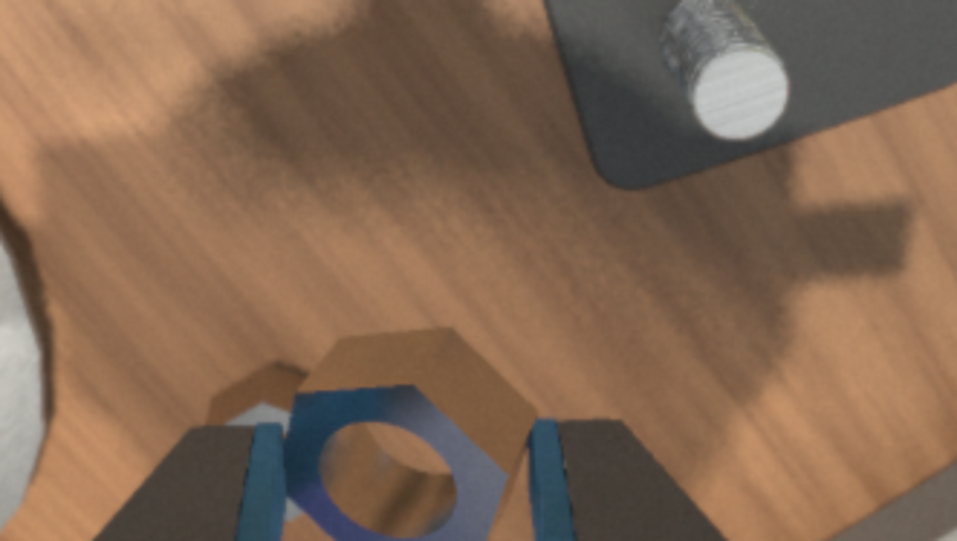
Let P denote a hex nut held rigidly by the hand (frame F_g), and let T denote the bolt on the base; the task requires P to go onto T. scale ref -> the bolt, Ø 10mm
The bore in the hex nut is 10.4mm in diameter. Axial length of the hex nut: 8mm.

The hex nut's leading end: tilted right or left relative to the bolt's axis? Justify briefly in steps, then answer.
Leading end at (426, 419)
10 mm back along its center line: (379, 493)
If it were straight, that would be at (427, 502)
The difference has a component of 44.1 px left
At about 14.06 px/mm, that's 44.1 / 14.06 = 3.1 mm
Its rear end leans asin(3.1 / 10) = 18° that way, so its leading end points right
Answer: Right

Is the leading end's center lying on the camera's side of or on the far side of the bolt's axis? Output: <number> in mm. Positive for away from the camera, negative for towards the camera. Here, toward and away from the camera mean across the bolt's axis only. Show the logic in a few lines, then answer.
Leading end at (426, 419), bolt at (741, 94)
Gap along the axis ≈ 31.1 mm
Pushed straight on, it lands at (422, 229)
Its miss has a component of 41.0 px away from the camera
Scale that way ≈ 9.25 px/mm
Offset = 41.0 / 9.25 = 4.4 mm
Answer: 4.4

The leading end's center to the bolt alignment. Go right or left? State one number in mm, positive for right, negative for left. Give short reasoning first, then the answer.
Leading end at (426, 419), bolt at (741, 94)
Gap along the axis ≈ 31.1 mm
Pushed straight on, it lands at (422, 229)
Its miss has a component of 345.3 px left
Scale that way ≈ 10.43 px/mm
Offset = 345.3 / 10.43 = 33.1 mm
Answer: 33.1

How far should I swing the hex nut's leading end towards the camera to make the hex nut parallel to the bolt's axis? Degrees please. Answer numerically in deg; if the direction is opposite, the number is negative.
7

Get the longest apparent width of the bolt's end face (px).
100

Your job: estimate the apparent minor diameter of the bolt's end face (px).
88

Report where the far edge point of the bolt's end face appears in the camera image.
(751, 138)

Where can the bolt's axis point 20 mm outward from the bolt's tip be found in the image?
(798, 187)

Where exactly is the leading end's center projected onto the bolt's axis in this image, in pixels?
(837, 252)
